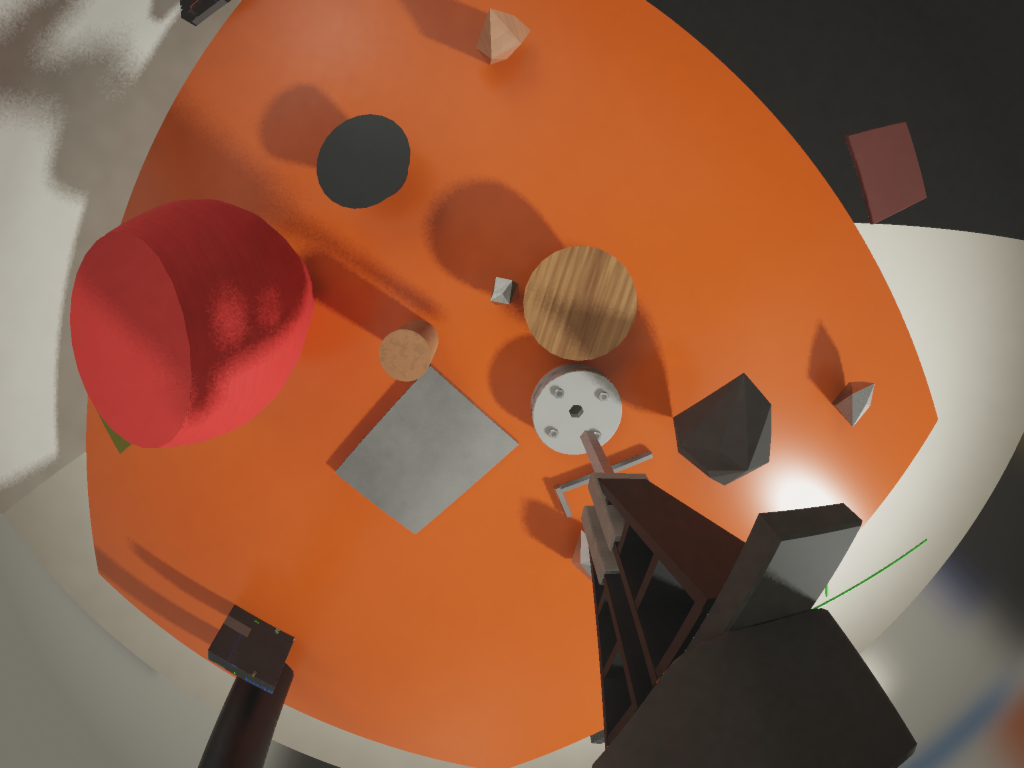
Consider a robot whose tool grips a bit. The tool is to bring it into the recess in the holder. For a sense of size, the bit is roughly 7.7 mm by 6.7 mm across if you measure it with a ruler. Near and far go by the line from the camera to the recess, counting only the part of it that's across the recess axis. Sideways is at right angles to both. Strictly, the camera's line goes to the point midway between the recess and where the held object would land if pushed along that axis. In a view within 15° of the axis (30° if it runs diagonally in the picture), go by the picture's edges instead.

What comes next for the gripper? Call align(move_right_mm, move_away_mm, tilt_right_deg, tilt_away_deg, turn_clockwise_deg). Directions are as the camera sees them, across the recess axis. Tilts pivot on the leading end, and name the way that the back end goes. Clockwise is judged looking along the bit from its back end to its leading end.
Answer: align(0.0, 0.0, 0, 0, 0)
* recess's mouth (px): (576, 411)
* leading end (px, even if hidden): (587, 436)
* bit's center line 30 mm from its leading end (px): (603, 470)
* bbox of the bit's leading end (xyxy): [581, 430, 594, 442]
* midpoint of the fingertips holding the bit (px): (612, 497)
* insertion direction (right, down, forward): [-0.03, -0.33, 0.95]
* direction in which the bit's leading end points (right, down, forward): [-0.03, -0.32, 0.95]
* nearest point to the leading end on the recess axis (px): (587, 436)
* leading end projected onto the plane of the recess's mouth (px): (576, 411)
